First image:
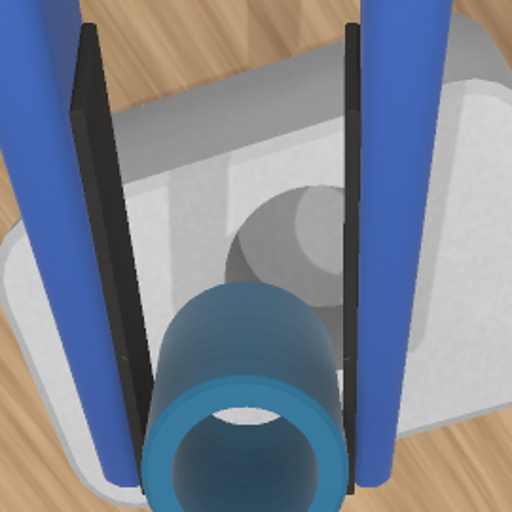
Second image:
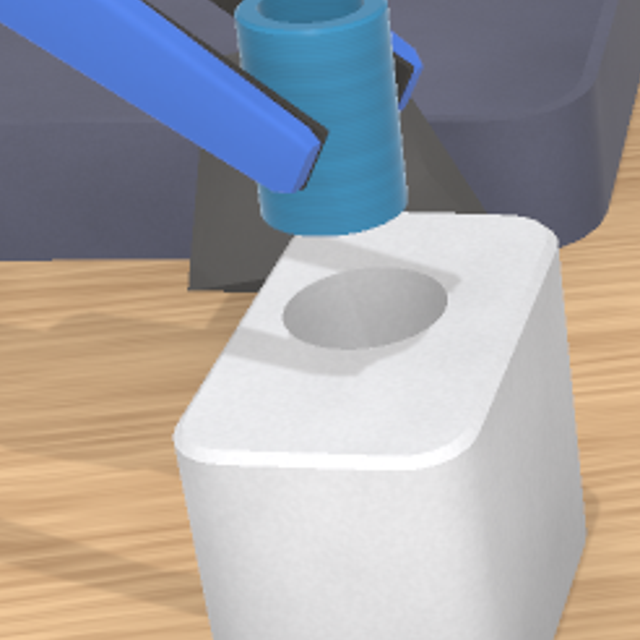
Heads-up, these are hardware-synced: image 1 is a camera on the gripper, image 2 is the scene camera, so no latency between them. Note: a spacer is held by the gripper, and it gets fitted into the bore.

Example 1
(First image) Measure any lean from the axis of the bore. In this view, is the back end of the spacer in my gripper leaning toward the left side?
No
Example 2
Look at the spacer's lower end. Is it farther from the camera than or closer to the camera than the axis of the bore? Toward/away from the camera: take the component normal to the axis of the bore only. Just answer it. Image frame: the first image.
farther
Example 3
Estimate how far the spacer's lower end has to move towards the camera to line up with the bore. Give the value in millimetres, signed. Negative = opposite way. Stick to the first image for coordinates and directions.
3.4
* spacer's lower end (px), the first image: (247, 367)
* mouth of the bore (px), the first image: (320, 281)
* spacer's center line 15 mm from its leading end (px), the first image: (246, 429)
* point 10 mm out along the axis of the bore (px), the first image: (319, 312)
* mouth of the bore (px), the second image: (365, 307)
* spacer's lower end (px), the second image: (334, 205)
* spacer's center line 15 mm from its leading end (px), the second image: (320, 84)
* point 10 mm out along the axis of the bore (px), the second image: (355, 234)
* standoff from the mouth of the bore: 17.9 mm
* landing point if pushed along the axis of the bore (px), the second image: (354, 337)
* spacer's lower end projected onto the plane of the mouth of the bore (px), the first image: (256, 306)
